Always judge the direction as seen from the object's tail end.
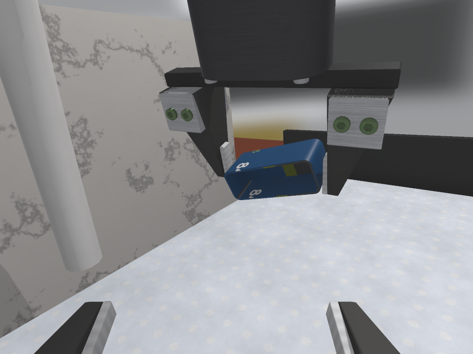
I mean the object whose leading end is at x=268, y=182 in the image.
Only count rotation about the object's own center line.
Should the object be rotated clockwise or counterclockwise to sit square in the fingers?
counterclockwise
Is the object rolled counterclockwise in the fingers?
no
